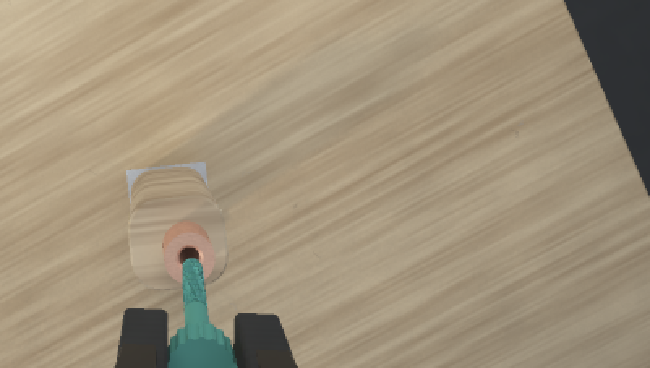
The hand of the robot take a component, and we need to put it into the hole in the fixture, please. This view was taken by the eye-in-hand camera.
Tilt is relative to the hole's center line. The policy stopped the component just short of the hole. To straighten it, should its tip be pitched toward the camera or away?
Its tip should be pitched away from the camera.
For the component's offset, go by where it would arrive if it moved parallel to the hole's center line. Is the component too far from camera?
No
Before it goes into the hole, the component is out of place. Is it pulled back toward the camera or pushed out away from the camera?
Pulled back
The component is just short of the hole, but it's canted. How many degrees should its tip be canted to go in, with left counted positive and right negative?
+4°
